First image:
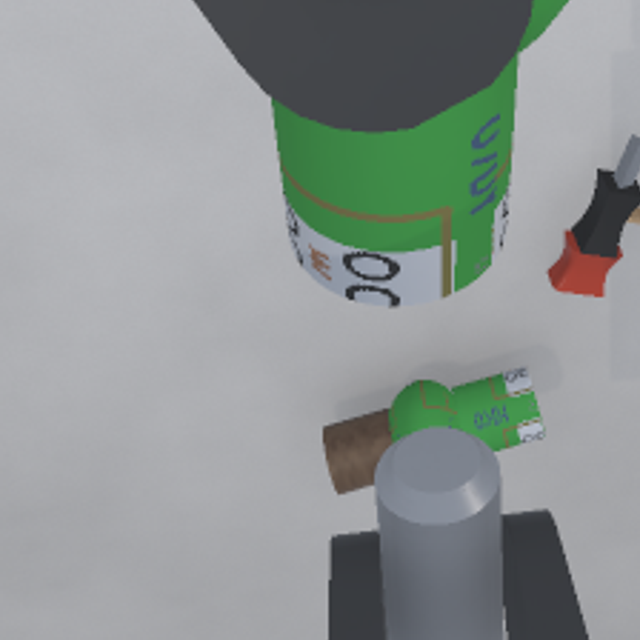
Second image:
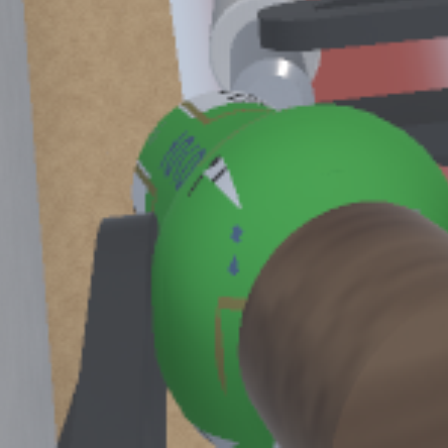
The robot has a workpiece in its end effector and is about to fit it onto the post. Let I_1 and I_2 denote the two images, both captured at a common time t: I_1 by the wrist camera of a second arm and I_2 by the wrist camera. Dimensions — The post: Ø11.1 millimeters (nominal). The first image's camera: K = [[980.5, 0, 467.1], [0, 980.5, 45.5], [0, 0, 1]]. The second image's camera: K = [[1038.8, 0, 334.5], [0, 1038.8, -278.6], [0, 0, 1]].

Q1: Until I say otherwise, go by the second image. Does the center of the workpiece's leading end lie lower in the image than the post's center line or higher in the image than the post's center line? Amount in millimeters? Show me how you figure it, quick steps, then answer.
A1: Leading end at (217, 179), post at (272, 105)
Gap along the axis ≈ 20.1 mm
Pushed straight on, it lands at (220, 126)
Its miss has a component of 19.8 px down in the image
Scale that way ≈ 8.05 px/mm
Offset = 19.8 / 8.05 = 2.5 mm
=> Lower, 2.5 mm
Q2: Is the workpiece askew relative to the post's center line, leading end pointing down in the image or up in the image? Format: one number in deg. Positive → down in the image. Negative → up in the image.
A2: 2
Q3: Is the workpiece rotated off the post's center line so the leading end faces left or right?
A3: Left
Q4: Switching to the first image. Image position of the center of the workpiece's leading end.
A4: (398, 220)
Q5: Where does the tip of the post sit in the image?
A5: (436, 458)
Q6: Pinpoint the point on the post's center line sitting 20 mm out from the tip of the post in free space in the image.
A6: (427, 263)
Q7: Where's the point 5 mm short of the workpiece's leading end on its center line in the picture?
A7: (397, 178)
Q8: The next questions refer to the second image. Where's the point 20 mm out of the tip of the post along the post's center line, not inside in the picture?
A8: (279, 153)
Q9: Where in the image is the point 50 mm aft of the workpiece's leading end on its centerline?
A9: (425, 392)
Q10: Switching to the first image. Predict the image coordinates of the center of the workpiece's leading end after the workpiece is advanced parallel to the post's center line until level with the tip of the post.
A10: (409, 406)
